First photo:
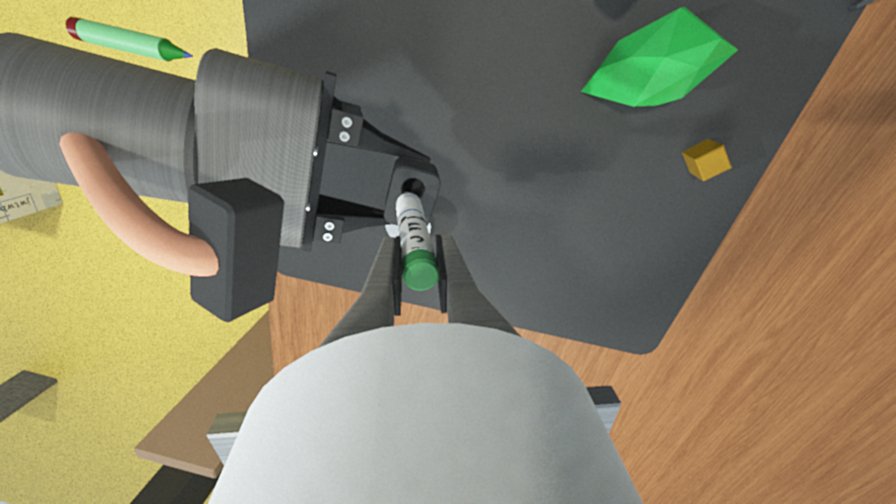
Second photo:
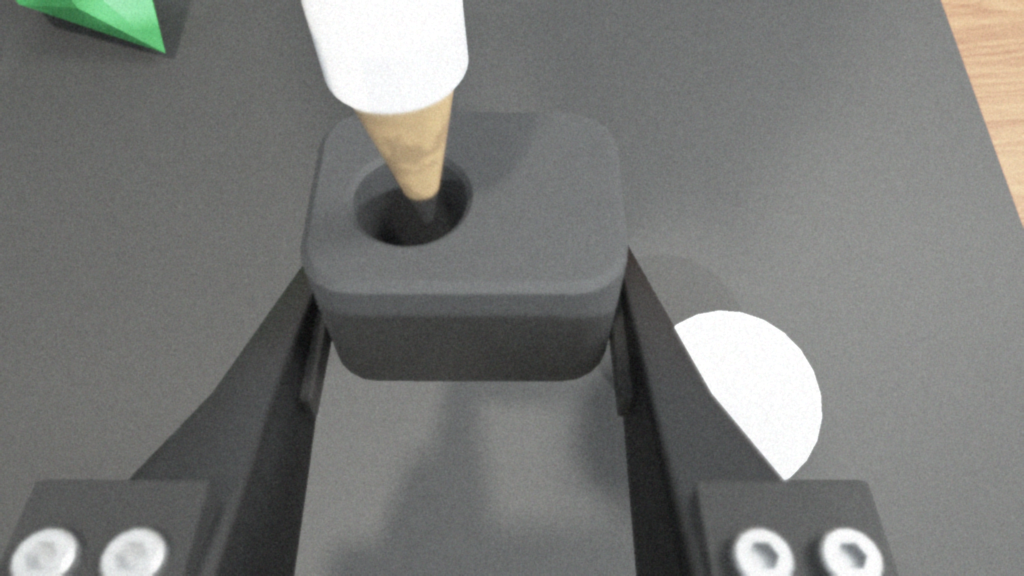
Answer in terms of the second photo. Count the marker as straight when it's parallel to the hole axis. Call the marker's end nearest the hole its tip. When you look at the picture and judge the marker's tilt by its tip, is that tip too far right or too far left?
The tip is too far right.

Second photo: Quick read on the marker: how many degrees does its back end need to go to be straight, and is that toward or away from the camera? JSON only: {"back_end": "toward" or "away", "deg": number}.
{"back_end": "toward", "deg": 2}

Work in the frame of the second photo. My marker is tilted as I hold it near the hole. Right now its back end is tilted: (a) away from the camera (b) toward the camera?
a

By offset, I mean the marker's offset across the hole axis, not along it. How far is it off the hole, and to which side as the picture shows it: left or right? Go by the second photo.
1.8 mm to the right

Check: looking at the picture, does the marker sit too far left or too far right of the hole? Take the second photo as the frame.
Too far right

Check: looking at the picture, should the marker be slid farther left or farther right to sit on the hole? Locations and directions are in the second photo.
Farther left

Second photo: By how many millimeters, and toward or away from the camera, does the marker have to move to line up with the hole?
4.2 mm away from the camera.

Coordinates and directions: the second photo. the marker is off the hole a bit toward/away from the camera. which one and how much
toward, 4.2 mm
